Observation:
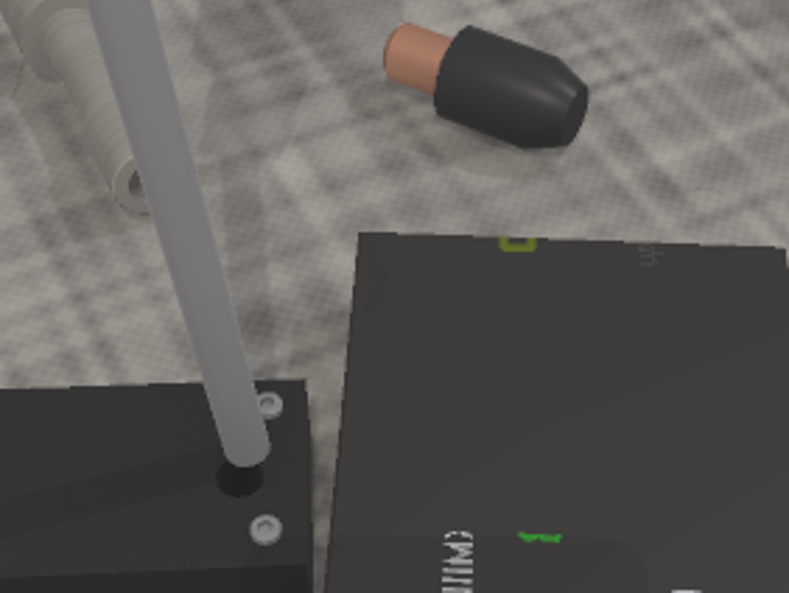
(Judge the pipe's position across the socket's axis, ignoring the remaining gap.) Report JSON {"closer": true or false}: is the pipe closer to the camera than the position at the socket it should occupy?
{"closer": false}
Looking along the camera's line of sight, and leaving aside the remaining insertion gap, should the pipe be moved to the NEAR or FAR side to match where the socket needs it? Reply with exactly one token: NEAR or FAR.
NEAR
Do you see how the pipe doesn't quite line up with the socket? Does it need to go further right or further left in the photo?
It needs to go further left.
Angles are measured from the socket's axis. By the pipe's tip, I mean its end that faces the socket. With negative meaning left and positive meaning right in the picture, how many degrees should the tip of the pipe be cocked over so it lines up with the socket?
-4°
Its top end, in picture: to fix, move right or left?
right
